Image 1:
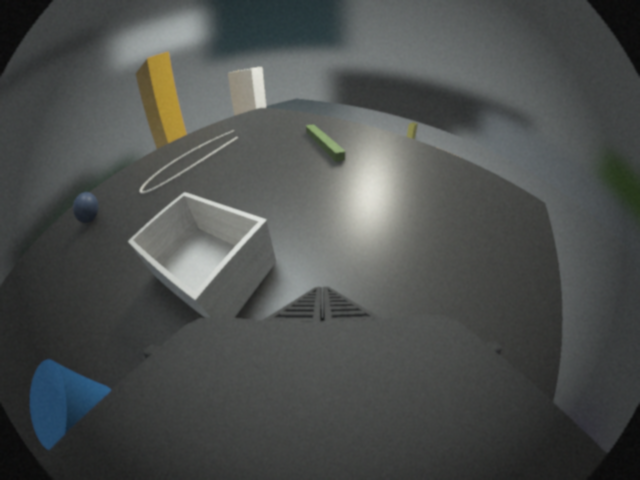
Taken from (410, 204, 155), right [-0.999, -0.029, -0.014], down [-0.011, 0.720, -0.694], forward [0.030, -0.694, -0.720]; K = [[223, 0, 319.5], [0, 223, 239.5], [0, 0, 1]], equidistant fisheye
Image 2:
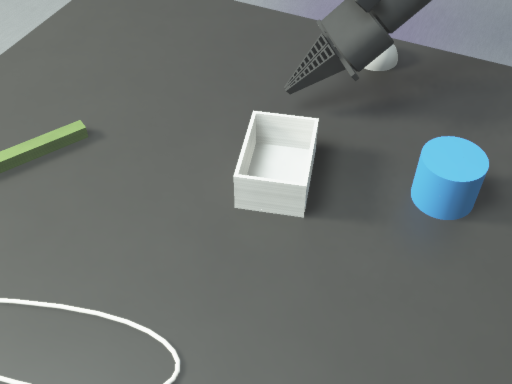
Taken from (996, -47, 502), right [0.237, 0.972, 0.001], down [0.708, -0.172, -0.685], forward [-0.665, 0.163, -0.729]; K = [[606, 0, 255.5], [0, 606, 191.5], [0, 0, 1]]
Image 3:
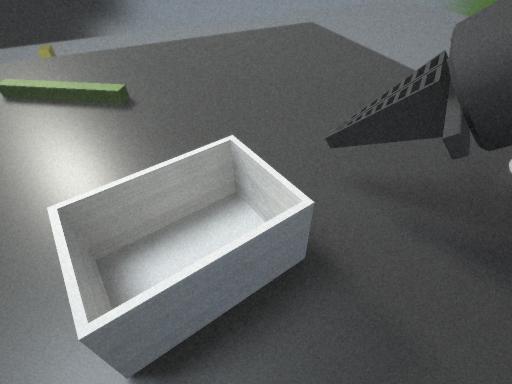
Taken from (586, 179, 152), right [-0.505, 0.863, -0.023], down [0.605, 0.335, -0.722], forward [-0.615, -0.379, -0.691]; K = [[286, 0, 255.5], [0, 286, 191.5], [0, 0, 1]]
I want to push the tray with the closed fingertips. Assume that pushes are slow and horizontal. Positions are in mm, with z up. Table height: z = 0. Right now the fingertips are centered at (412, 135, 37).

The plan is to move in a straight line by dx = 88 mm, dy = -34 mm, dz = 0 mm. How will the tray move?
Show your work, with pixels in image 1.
The push goes from (322, 293) to (209, 249).
In image 1, it goes mostly left.
The center of mass is at (200, 255). Projected to the push's height, it's at (192, 242).
The push's line passes through the center of mass.
Pushing left, through the center of mass, slides it with almost no turn.
Answer: It slides along with almost no turn.
